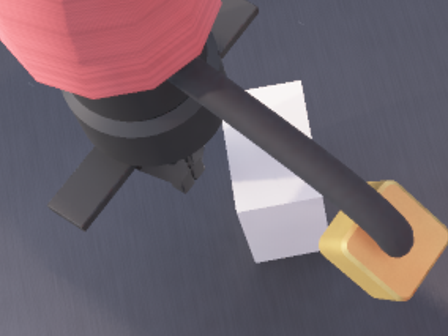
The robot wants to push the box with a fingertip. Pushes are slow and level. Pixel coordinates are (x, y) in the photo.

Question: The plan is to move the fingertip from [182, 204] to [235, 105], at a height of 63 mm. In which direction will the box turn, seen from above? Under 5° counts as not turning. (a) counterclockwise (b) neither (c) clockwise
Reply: c
